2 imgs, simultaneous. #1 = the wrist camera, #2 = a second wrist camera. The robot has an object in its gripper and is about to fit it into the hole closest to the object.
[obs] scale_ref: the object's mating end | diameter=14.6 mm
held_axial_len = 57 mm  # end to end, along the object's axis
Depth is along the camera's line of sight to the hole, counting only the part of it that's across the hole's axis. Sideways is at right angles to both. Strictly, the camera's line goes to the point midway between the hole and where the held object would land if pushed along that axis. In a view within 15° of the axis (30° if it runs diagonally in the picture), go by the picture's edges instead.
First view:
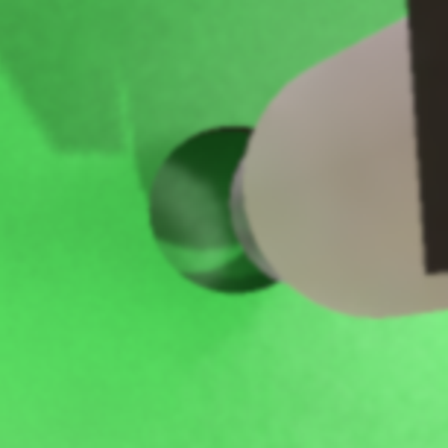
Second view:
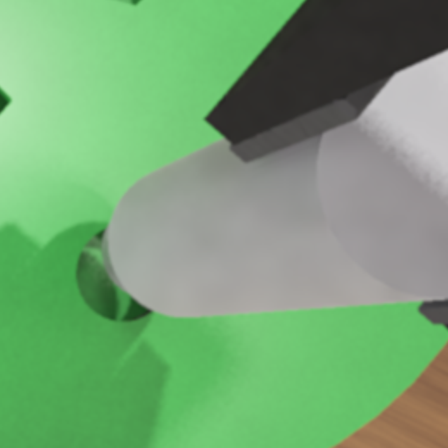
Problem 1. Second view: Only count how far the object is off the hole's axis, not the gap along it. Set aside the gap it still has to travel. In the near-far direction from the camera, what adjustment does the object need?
Move it farther from the camera.
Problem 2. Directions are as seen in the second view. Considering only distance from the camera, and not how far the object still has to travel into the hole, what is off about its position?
It is too close to the camera
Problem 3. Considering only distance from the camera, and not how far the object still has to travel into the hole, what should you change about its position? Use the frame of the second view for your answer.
Move it farther from the camera
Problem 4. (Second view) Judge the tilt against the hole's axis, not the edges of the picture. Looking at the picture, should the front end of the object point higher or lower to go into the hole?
higher
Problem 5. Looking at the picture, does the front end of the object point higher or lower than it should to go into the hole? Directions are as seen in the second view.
lower
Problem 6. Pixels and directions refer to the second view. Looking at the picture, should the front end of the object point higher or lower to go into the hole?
higher
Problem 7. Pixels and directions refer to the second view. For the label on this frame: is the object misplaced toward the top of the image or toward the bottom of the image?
Top
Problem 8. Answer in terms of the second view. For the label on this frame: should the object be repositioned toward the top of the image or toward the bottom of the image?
Bottom
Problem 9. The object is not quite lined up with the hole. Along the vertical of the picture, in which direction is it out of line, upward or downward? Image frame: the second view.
Upward
